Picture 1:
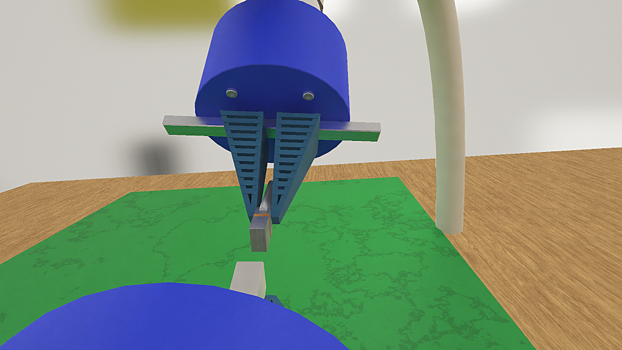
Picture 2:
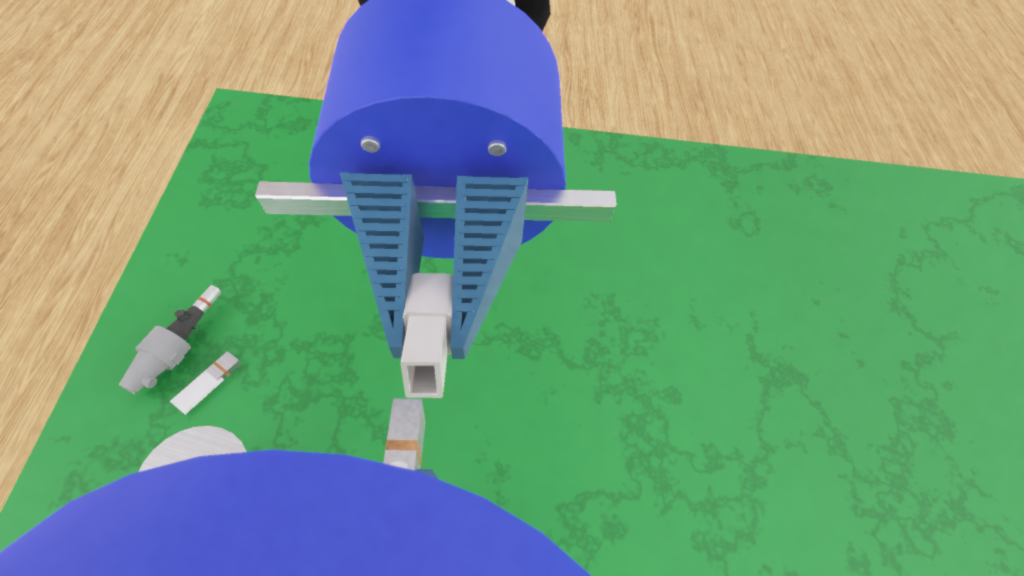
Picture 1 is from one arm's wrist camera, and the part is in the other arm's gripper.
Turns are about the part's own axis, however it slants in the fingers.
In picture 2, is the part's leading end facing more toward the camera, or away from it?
Away
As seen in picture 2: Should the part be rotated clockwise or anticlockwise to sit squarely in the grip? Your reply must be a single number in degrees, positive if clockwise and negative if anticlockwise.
-3
